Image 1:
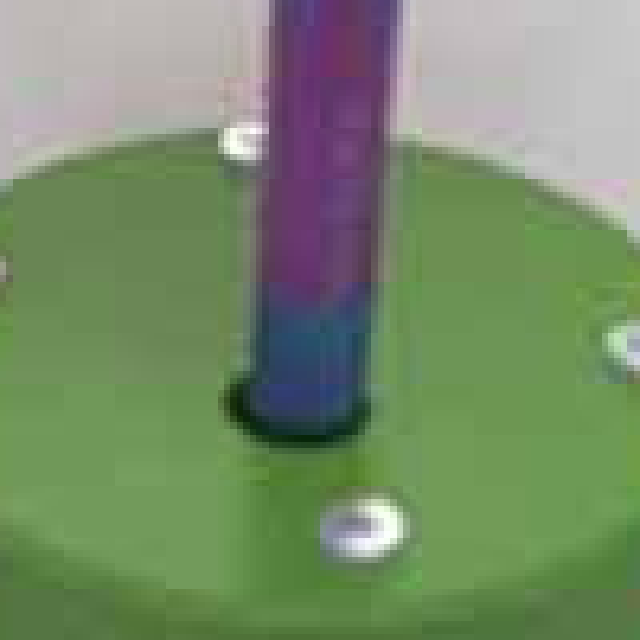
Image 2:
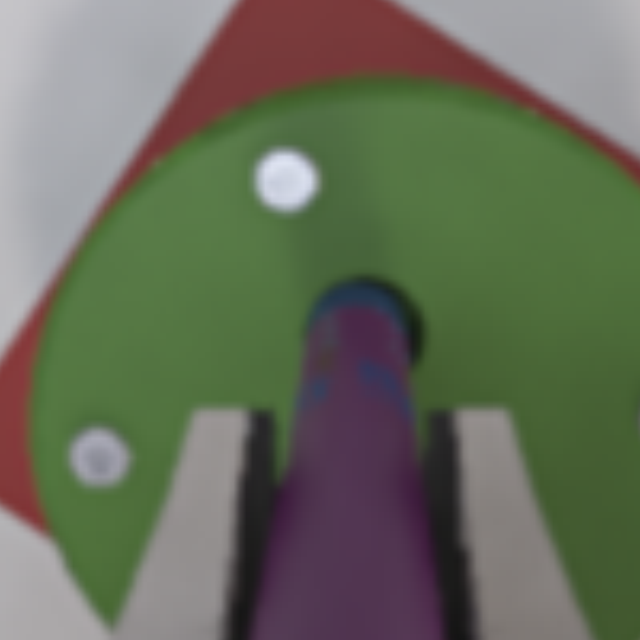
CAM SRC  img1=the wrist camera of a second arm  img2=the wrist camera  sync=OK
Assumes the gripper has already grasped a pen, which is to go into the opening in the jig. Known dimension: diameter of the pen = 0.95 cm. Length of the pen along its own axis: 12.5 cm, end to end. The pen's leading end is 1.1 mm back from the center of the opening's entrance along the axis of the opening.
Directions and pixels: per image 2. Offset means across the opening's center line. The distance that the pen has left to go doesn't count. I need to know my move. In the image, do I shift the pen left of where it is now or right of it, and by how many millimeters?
Right of it, 0.9 mm
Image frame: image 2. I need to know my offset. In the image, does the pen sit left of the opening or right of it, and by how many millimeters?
Left of it, 0.9 mm
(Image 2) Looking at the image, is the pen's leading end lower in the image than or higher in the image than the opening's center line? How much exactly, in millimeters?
Higher, 0.9 mm
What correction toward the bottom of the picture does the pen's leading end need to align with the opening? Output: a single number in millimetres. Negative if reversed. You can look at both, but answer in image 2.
+0.9
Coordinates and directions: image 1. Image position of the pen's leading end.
(307, 402)
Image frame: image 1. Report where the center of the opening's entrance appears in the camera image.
(297, 405)
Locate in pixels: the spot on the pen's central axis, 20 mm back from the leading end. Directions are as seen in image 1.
(322, 183)
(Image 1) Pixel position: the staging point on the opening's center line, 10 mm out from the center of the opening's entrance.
(303, 300)
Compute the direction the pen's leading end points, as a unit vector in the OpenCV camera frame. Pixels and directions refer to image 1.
[-0.05, 0.85, 0.53]
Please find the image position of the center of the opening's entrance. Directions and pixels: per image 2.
(365, 334)
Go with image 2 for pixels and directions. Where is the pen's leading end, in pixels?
(356, 328)
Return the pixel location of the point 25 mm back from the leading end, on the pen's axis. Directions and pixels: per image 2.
(354, 387)
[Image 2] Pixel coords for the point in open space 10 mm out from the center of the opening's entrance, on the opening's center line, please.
(366, 356)
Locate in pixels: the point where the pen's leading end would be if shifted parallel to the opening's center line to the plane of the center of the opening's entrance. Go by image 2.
(356, 326)
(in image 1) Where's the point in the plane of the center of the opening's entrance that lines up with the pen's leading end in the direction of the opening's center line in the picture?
(306, 413)
